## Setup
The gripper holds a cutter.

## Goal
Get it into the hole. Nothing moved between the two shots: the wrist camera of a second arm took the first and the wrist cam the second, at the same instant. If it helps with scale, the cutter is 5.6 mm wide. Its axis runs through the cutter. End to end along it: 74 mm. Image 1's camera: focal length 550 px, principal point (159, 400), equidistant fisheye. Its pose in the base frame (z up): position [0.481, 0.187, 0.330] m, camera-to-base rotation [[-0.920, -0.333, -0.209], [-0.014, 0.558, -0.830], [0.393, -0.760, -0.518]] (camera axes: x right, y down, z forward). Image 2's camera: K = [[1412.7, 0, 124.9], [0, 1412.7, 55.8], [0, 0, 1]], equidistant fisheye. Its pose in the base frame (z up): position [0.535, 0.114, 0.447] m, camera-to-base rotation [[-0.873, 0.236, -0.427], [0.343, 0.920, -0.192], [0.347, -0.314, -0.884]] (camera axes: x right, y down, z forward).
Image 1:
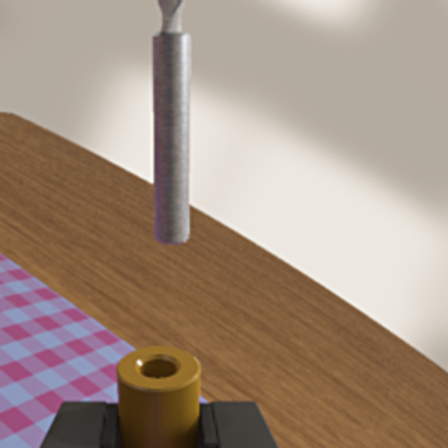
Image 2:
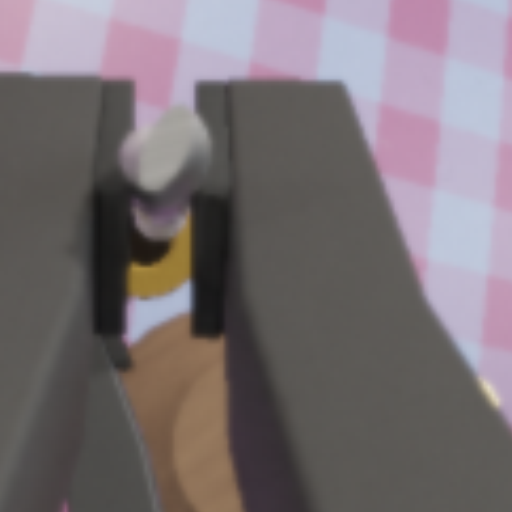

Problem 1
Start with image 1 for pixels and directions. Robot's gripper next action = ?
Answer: Shift the cutter 2.4 mm left and 1.1 mm closer to the camera. Then guide it straight in.
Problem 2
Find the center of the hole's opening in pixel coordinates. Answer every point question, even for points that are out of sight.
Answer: (158, 365)
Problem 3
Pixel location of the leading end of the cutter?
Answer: (171, 240)
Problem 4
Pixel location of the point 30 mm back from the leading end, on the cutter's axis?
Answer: (171, 52)
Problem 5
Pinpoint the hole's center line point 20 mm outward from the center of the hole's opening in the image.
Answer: (156, 261)
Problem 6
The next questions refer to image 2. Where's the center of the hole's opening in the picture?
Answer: (145, 239)
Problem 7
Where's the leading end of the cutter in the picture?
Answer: (160, 214)
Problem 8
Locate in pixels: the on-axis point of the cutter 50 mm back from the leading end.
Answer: (163, 179)
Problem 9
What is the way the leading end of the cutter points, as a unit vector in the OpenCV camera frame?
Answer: [0.02, 0.16, 0.99]
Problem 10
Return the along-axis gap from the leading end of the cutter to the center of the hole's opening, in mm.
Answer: 23.3 mm
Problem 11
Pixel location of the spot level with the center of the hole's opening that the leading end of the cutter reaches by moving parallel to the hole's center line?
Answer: (160, 224)
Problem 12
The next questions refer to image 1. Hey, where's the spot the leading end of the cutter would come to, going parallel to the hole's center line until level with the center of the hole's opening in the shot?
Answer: (171, 362)
